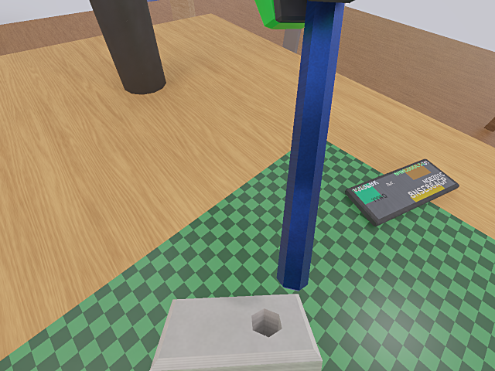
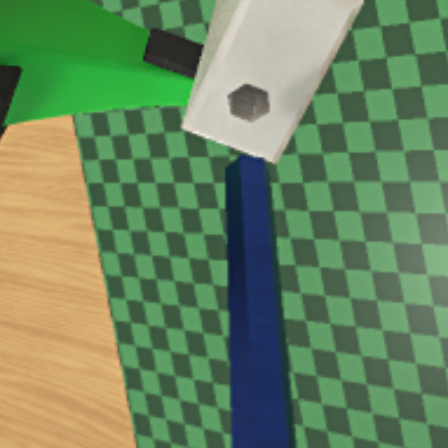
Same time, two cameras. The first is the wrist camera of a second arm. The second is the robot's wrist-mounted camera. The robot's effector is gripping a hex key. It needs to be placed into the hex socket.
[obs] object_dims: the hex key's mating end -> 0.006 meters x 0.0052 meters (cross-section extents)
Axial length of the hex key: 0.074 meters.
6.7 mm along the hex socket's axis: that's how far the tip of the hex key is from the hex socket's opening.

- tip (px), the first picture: (291, 283)
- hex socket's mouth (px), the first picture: (266, 321)
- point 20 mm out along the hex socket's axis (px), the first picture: (269, 228)
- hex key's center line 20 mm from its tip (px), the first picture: (304, 180)
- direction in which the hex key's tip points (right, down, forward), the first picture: [-0.09, 0.99, 0.14]
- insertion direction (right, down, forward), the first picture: [0.00, 0.95, 0.30]
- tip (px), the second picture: (247, 168)
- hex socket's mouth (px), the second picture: (249, 103)
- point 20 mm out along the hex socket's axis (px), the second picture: (236, 202)
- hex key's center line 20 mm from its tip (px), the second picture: (256, 309)
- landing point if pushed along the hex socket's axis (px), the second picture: (250, 138)
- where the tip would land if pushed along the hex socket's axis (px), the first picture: (289, 310)
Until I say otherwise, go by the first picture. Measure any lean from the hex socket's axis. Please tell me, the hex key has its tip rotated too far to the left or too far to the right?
Too far to the left.
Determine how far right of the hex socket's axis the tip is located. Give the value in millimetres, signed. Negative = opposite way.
4.4
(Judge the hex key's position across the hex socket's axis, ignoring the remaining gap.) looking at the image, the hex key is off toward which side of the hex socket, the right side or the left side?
the right side
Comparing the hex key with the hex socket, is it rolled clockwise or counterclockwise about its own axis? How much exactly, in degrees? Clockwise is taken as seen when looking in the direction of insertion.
11.8 degrees counterclockwise
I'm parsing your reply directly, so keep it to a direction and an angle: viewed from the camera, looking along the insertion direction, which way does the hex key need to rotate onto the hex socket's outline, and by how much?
clockwise 11.8°
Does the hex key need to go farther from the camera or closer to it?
Closer to the camera, by 3.5 mm.
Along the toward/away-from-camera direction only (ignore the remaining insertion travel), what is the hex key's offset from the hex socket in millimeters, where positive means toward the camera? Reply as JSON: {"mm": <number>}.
{"mm": -3.5}
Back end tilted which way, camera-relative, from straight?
Away from the camera.
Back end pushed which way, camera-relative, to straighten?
Toward the camera.
